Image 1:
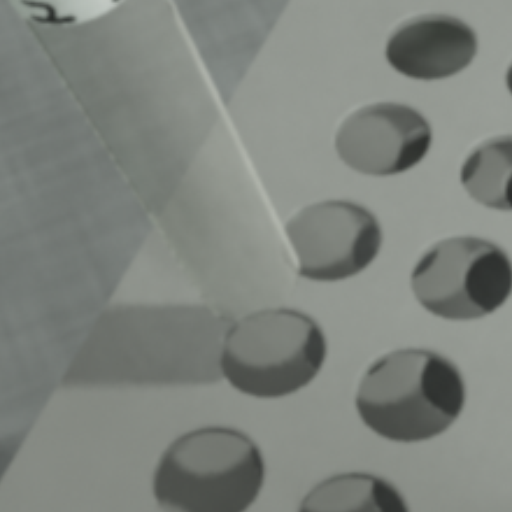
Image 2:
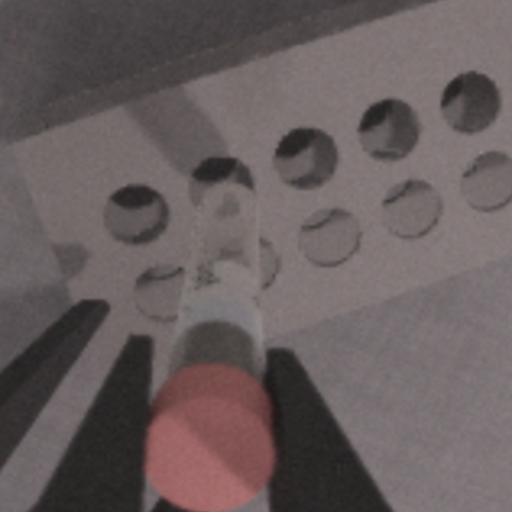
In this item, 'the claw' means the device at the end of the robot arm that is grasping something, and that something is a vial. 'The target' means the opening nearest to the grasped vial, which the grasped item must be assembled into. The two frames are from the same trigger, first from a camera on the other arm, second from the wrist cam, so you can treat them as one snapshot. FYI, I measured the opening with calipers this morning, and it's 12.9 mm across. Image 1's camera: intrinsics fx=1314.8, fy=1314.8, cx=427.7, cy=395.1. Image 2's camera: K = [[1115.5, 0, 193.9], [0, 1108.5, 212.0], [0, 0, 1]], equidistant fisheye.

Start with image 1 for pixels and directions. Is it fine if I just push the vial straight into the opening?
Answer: Not yet. Swing the vial's tail end 8° to the right and 2° further from the camera, pivoting on its tip. Then push it straight in.
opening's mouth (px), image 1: (271, 350)
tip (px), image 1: (252, 281)
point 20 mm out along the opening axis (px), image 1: (243, 250)
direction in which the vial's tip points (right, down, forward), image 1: [0.17, 0.44, 0.88]
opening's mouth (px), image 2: (221, 186)
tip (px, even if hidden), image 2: (228, 210)
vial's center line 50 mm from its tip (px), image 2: (221, 301)
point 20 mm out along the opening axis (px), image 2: (233, 218)
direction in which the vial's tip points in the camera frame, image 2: [0.05, -0.27, 0.96]
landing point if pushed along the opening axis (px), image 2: (220, 187)
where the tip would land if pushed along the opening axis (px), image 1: (271, 351)
